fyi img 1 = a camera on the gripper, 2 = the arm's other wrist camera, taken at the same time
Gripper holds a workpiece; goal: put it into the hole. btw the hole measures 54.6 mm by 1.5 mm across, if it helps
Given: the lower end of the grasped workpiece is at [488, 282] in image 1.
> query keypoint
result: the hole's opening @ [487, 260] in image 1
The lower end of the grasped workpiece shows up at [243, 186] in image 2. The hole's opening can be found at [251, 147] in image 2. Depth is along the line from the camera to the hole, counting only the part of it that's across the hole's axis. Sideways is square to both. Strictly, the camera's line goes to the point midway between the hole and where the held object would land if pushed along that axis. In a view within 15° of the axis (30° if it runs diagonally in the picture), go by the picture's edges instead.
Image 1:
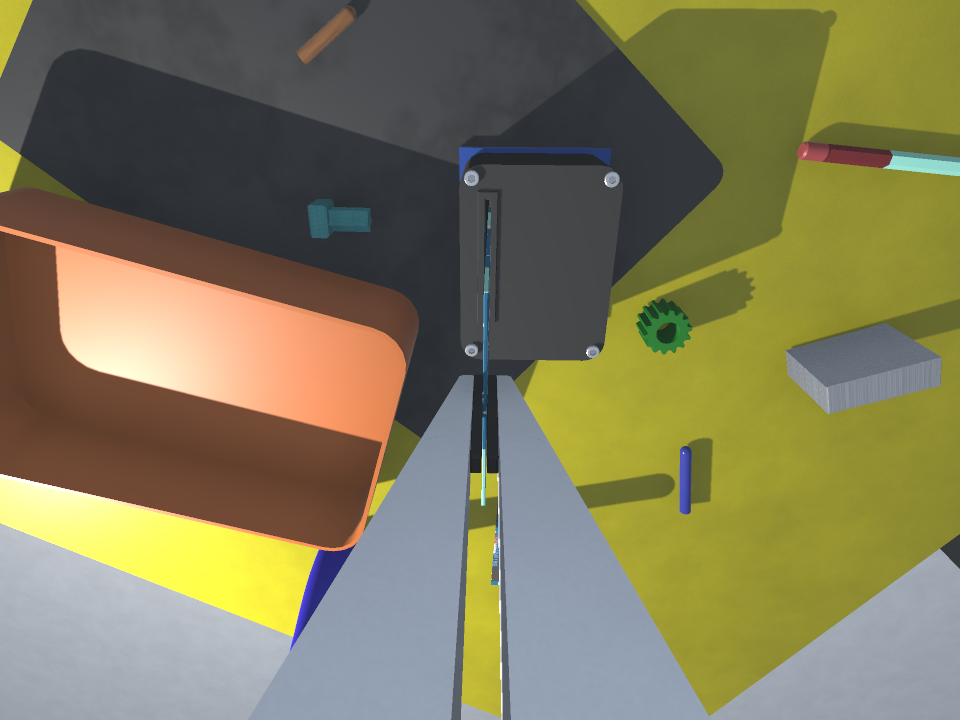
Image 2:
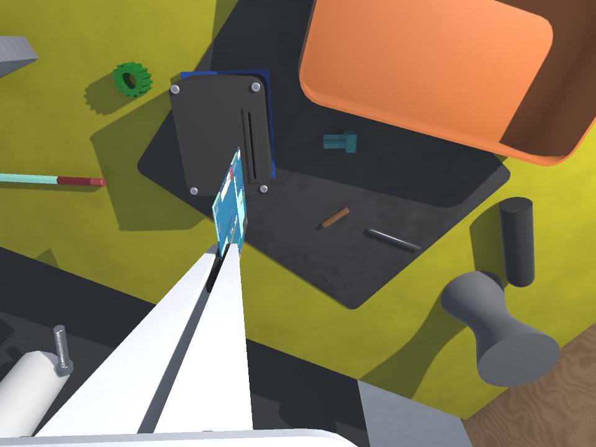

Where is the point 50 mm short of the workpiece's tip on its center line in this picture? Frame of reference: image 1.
[486, 340]
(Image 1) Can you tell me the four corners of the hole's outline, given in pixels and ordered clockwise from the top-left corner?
[486, 202], [489, 202], [487, 314], [484, 314]
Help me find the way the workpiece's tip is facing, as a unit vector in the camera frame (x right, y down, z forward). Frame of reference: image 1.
[0.02, -0.45, 0.89]
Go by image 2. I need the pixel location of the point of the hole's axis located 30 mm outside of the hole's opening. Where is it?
[247, 159]
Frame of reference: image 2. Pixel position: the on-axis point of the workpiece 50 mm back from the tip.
[232, 222]
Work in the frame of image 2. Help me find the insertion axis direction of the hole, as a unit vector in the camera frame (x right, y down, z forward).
[-0.02, -0.48, 0.88]
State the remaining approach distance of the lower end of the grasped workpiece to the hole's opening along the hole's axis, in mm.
58.5 mm
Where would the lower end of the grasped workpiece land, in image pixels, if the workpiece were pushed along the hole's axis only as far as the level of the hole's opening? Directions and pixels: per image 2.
[251, 158]
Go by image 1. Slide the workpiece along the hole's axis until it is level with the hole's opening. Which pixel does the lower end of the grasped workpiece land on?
[489, 240]
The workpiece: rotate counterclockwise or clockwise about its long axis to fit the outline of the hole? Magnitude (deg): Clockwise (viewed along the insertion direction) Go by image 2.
0.0°
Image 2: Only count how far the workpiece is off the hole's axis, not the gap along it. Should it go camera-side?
Yes.
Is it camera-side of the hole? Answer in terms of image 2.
No.
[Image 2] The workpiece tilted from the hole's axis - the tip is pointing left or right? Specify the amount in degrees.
left, 0.4°
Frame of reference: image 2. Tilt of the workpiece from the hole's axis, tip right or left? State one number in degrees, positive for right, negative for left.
-0.4
